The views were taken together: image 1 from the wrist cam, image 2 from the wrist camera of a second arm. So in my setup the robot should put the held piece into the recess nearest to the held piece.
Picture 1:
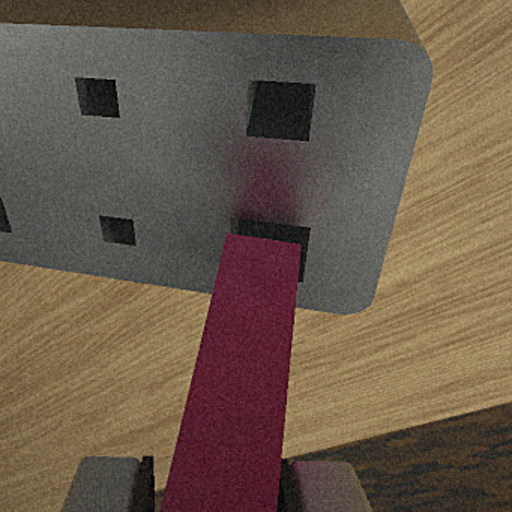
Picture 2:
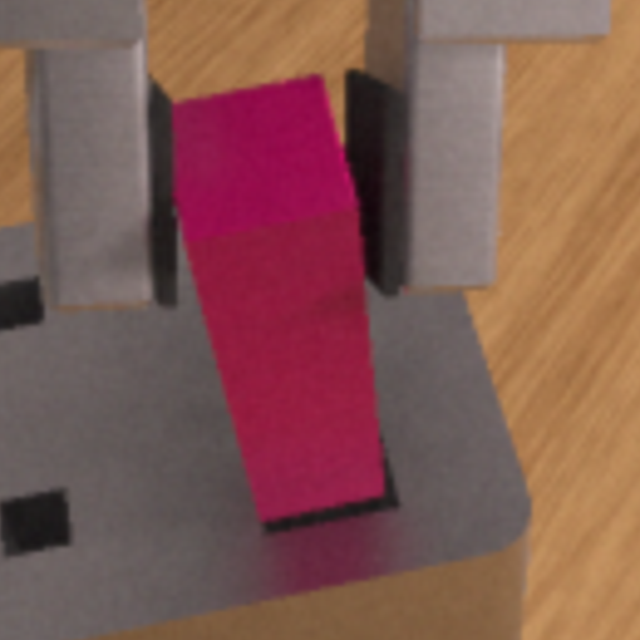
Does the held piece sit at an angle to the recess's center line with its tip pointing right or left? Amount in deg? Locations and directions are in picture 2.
1.4° right

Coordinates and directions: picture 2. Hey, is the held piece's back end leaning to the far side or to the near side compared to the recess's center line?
near side

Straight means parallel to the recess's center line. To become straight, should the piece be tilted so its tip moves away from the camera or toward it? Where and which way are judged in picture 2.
It should be tilted so its tip moves toward the camera.

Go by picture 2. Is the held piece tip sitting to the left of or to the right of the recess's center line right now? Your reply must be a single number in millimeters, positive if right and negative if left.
-1

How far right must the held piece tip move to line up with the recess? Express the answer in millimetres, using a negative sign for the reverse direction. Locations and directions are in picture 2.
1

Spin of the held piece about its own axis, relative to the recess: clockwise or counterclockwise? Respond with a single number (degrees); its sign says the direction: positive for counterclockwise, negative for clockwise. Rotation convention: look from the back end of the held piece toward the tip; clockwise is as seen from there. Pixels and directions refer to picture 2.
0.0
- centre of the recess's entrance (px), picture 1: (267, 251)
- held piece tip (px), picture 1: (262, 259)
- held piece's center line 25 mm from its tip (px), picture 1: (248, 344)
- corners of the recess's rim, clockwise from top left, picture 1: (230, 217), (310, 227), (302, 282), (229, 271)
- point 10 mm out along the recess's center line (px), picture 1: (264, 277)
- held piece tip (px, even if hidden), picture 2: (310, 453)
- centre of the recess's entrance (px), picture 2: (319, 465)
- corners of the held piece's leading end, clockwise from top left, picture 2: (240, 414), (356, 389), (382, 493), (262, 520)
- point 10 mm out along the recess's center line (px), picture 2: (315, 428)
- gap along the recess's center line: 4 mm
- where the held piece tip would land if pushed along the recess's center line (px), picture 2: (312, 466)
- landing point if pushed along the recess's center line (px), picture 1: (263, 250)
